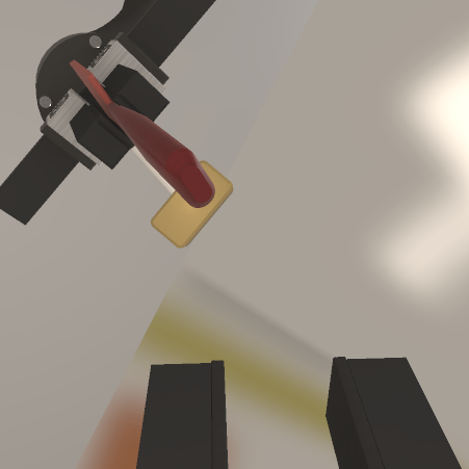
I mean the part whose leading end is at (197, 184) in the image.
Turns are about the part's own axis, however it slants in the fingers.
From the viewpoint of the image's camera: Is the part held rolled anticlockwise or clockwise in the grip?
clockwise
